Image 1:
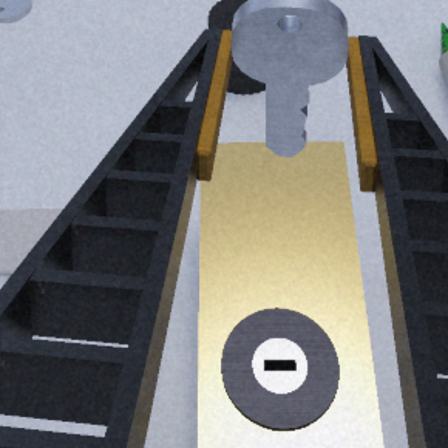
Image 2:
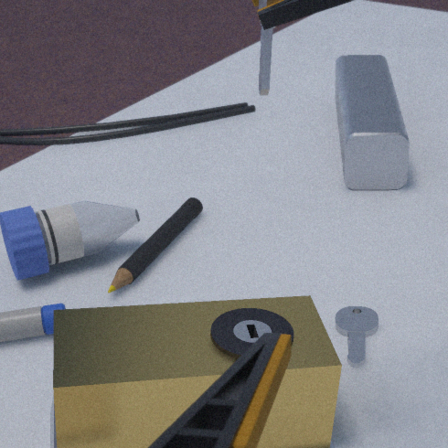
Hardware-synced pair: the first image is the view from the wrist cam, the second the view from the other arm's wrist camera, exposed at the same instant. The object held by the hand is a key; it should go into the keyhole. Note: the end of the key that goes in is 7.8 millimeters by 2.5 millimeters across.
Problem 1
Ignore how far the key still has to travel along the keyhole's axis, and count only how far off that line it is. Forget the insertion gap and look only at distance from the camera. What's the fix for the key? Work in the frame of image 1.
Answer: Move it toward the camera.
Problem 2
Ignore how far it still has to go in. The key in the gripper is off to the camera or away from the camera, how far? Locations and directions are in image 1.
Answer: Away from the camera, 2.5 mm.
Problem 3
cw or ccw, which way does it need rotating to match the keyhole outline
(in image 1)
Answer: ccw
